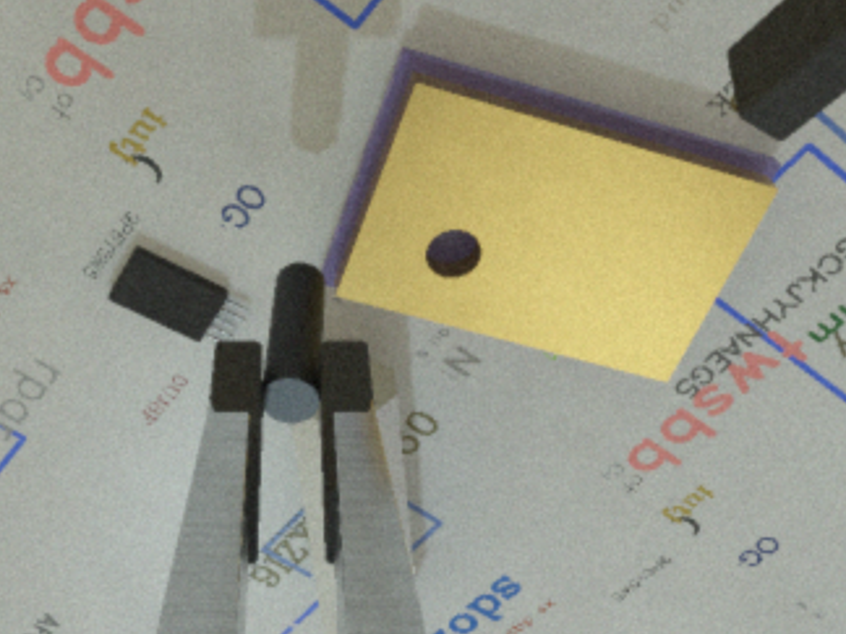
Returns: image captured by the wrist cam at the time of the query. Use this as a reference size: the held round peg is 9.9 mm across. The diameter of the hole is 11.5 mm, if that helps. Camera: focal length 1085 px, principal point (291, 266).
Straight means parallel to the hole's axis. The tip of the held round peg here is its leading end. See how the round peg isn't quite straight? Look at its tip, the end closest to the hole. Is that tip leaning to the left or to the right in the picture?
Right

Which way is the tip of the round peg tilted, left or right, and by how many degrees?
Right, 4 degrees

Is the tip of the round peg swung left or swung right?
It's swung right.

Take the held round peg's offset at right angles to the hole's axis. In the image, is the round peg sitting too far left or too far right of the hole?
Left

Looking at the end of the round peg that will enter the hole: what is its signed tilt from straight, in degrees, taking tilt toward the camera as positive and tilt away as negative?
3°

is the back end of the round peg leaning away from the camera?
yes

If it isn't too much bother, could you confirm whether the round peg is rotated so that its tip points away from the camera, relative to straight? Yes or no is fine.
No
